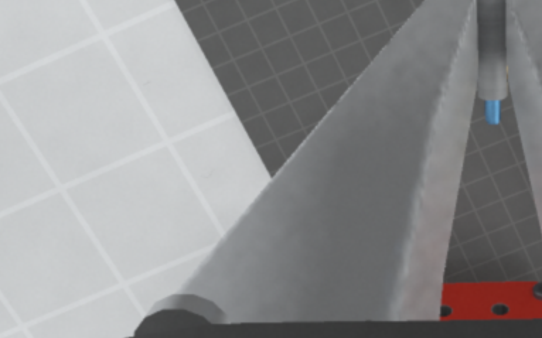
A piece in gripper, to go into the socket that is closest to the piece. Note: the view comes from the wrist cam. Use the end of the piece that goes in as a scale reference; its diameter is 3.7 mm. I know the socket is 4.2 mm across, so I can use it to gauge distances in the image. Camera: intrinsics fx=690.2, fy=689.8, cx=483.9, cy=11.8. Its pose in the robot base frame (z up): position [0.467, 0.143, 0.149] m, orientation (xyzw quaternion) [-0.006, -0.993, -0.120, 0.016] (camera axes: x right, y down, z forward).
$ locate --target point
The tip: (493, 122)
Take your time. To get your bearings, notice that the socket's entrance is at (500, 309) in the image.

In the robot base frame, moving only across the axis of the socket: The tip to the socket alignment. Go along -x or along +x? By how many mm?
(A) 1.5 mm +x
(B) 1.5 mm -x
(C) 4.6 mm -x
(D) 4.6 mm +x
B

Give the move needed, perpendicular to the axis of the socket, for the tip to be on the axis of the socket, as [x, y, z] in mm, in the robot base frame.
[-1.5, 0.0, -0.9]

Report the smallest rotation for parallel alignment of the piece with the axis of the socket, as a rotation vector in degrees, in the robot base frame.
[0, 0, -1]

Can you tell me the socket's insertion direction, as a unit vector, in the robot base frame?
[0.00, 1.00, 0.00]
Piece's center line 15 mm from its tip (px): (492, 60)
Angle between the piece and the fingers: 91°
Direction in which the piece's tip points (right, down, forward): [0.02, 0.97, 0.24]
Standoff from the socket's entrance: 50.6 mm
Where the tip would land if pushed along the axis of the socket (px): (494, 311)
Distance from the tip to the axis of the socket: 1.7 mm
